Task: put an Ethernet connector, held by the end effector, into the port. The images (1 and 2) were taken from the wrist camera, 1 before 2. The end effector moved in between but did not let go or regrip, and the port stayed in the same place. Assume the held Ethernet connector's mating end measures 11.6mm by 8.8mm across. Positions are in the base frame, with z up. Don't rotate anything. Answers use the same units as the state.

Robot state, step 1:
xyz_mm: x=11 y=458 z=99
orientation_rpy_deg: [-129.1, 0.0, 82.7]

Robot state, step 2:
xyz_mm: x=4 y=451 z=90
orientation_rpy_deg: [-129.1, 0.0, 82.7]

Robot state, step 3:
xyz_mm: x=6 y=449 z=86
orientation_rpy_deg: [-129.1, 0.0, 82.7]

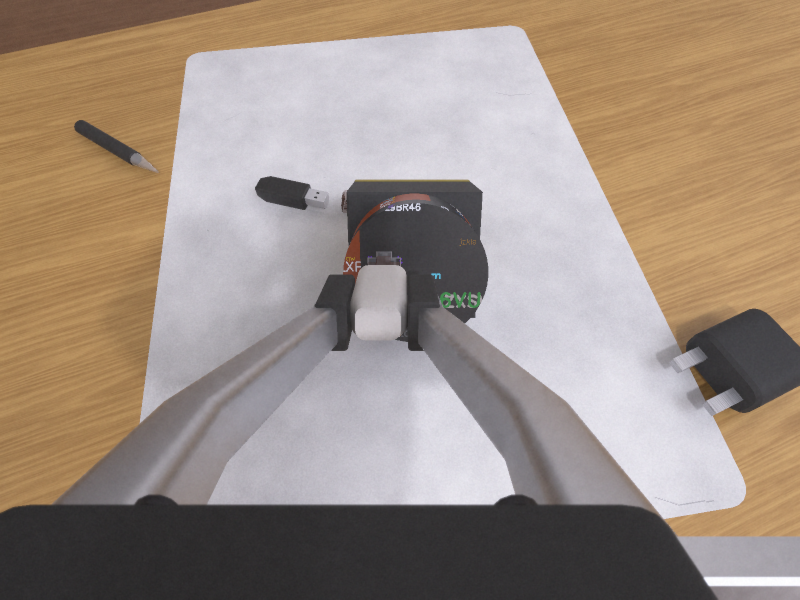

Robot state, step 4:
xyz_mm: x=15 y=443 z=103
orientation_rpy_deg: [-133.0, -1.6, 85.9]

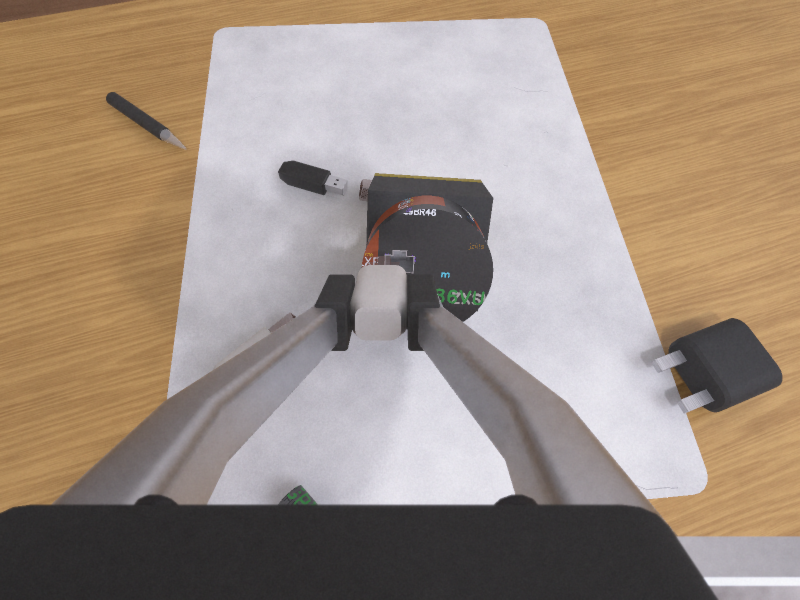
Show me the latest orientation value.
[-133.0, -1.6, 85.9]
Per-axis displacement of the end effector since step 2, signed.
x=11 y=-8 z=13
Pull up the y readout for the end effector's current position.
443 mm
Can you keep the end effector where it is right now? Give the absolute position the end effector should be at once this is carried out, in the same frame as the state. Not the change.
x=15 y=443 z=103
